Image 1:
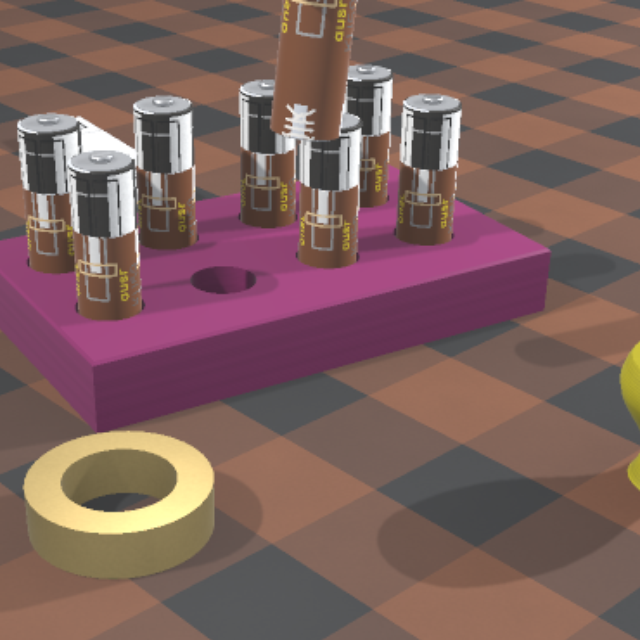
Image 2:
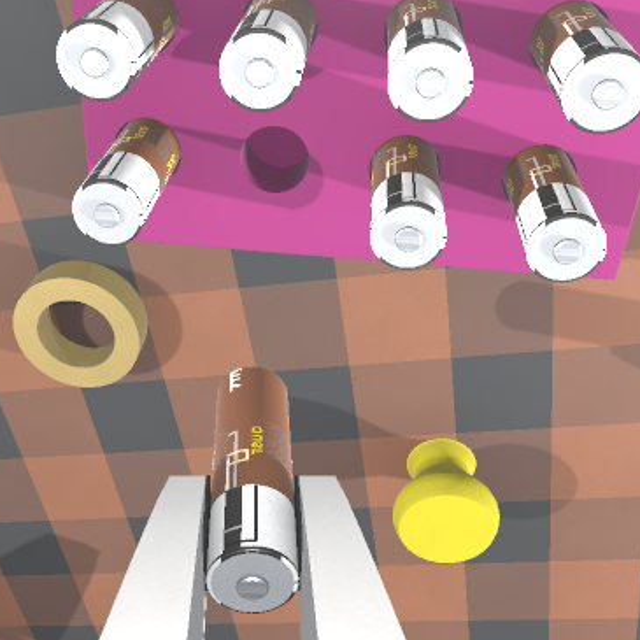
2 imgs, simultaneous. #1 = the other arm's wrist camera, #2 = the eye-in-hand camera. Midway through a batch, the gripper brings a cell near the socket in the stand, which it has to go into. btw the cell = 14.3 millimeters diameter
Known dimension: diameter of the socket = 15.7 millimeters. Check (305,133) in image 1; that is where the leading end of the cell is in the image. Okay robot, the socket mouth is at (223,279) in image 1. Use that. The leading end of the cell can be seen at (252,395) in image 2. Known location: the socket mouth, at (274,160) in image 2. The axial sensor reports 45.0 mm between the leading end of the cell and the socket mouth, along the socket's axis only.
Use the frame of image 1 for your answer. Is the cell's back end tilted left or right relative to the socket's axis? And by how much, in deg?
right, 6°

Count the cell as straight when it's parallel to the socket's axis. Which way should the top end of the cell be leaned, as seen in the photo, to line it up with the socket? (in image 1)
Left

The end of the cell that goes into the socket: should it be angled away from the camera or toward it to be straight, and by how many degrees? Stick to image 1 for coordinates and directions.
Away from the camera, 5°

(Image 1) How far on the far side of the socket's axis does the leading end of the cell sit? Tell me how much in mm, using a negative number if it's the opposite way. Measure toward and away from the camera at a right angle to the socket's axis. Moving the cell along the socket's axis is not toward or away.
-27.4

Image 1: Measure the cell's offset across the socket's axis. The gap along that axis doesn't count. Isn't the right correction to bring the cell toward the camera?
No
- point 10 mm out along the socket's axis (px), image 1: (222,240)
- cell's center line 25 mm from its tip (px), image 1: (319,5)
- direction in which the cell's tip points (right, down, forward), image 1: [-0.11, 0.90, 0.42]
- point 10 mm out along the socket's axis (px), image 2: (269,177)
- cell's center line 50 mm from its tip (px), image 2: (252,584)
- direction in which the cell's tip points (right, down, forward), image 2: [0.00, -0.54, 0.84]
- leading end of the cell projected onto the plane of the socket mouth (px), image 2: (275,286)
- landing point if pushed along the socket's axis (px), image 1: (301,332)

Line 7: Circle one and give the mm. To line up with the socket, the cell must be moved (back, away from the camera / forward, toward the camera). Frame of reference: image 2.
Forward, toward the camera, 31.8 mm

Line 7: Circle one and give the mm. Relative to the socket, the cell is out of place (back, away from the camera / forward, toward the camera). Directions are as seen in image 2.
Back, away from the camera, 31.8 mm
